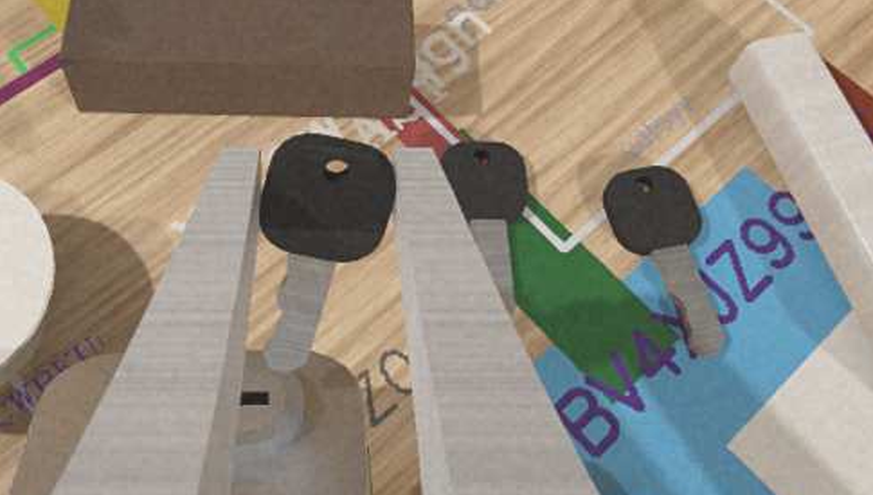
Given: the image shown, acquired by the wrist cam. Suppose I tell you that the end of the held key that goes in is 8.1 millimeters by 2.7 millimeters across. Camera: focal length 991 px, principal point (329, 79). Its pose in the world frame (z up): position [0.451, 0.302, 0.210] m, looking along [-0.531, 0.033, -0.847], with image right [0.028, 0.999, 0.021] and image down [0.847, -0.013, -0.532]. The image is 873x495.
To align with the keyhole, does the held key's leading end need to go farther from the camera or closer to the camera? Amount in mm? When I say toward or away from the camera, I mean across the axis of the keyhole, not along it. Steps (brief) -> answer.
Leading end at (279, 366), keyhole at (243, 398)
Gap along the axis ≈ 5.1 mm
Pushed straight in, it lands at (279, 390)
Its miss has a component of 6.4 px farther from the camera
Scale that way ≈ 4.26 px/mm
Offset = 6.4 / 4.26 = 1.5 mm
Final answer: 1.5 mm closer
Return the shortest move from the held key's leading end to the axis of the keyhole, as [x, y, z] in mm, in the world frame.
[1.5, -6.0, 1.0]
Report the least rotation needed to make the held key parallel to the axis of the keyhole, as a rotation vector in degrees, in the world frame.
[12, 0, 7]
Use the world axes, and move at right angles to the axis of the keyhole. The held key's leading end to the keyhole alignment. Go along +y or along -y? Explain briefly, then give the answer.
Move right ≈ -6.1 mm, along [-0.04, 1.00, -0.03]
Move farther from the camera ≈ -1.5 mm, along [-0.84, -0.05, -0.54]
y: -6.1 × 1.0 + -1.5 × -0.05 = -6.0 mm
Final answer: -y
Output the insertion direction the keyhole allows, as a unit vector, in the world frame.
[0.54, 0.00, -0.84]
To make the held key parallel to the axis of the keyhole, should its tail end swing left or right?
Left
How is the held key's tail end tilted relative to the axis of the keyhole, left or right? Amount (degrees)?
14 degrees right
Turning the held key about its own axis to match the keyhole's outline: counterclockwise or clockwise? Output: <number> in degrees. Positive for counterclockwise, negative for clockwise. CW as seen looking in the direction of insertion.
2
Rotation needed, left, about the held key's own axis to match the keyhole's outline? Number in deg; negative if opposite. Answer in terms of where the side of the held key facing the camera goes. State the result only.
-2
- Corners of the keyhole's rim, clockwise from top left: (218, 392), (269, 391), (268, 405), (216, 406)
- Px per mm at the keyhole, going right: 6.0
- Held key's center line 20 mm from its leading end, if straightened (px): (276, 267)
